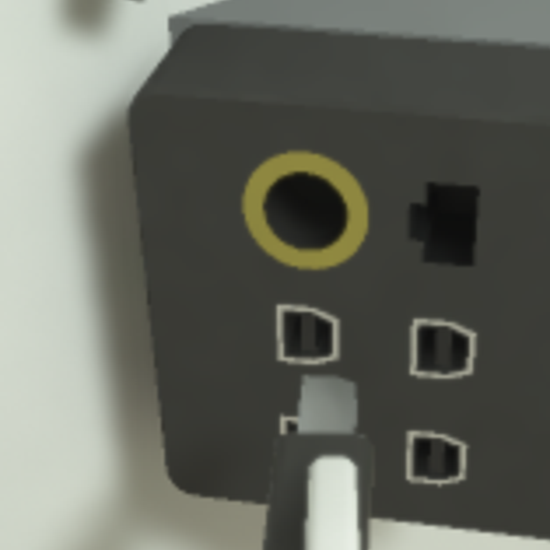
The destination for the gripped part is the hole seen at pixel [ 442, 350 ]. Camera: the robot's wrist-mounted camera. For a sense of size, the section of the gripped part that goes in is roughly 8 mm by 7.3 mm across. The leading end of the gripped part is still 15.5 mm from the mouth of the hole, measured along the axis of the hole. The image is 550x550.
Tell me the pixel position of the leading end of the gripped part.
(330, 395)

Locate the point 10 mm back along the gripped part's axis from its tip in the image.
(325, 447)

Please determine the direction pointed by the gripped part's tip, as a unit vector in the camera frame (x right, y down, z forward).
[0.06, -0.77, 0.64]

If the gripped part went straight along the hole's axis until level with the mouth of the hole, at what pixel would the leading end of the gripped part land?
(350, 336)

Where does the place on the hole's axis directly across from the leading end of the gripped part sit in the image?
(428, 410)

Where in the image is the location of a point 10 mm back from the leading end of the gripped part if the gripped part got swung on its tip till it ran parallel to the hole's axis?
(315, 438)

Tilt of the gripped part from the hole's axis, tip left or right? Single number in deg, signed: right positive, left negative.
-9

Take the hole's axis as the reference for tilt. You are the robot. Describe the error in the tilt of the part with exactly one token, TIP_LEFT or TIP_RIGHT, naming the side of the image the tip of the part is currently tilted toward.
TIP_LEFT

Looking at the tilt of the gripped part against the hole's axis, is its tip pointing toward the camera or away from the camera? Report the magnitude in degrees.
8 degrees toward

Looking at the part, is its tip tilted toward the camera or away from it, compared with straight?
toward

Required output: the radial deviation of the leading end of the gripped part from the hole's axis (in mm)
13.9
